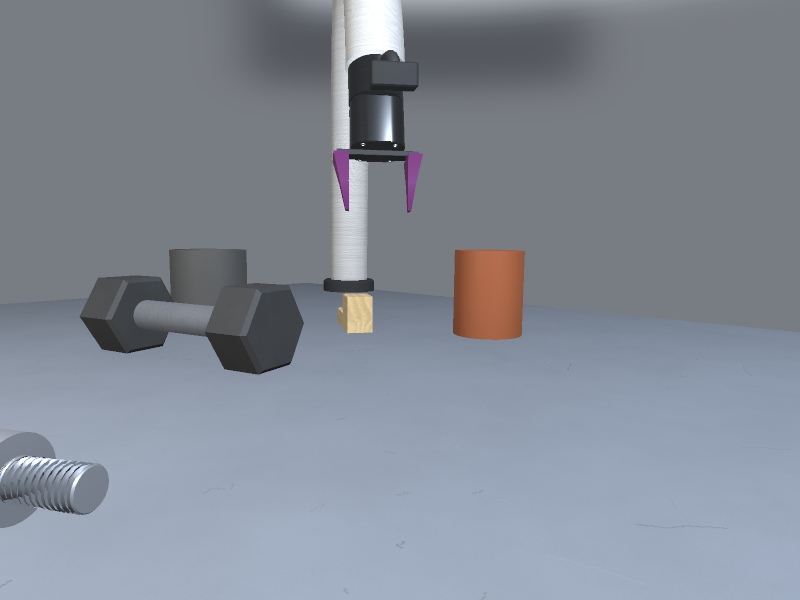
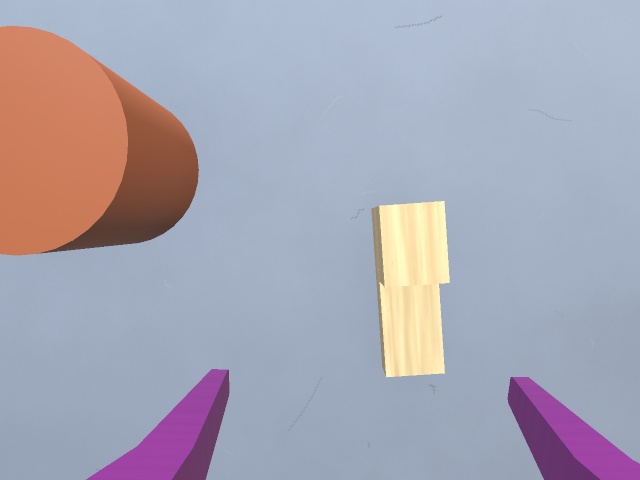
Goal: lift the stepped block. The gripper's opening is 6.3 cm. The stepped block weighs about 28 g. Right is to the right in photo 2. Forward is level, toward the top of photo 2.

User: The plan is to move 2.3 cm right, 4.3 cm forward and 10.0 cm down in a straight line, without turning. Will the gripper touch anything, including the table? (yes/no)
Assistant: no
